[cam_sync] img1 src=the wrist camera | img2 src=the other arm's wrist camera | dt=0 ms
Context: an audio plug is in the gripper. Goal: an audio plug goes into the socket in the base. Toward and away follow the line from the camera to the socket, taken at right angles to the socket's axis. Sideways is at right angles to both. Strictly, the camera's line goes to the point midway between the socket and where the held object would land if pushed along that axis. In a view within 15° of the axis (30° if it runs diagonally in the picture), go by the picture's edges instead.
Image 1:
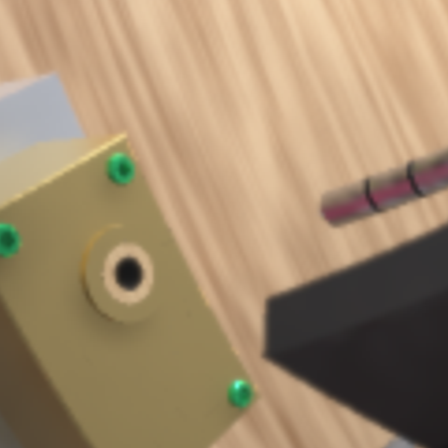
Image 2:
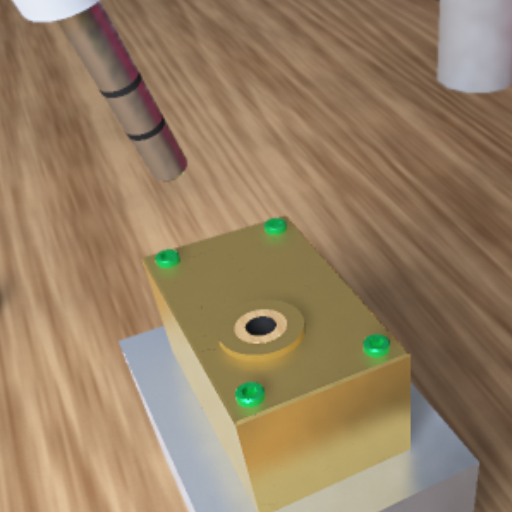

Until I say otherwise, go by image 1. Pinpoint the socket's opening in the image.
(128, 273)
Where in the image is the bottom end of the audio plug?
(326, 211)
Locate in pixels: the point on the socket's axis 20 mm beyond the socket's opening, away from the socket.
(201, 278)
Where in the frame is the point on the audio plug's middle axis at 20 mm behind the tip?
(436, 172)
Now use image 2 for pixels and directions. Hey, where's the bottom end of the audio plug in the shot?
(172, 171)
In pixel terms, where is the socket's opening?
(260, 326)
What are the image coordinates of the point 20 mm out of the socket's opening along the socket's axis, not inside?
(245, 250)
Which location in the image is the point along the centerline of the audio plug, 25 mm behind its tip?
(89, 28)
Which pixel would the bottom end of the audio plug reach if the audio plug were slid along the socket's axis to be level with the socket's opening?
(222, 358)
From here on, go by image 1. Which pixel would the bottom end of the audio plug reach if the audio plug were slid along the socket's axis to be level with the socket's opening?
(154, 219)
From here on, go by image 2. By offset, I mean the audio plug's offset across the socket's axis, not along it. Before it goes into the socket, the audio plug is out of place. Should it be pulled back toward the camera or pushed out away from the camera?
Pushed out
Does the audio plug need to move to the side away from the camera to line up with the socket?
Yes
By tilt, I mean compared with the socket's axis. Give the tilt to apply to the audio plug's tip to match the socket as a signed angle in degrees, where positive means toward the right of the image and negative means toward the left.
-13°
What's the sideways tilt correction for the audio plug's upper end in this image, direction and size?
Right, 13°
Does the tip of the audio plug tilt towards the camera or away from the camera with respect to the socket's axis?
Away
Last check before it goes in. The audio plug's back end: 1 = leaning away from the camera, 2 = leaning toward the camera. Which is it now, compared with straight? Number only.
2
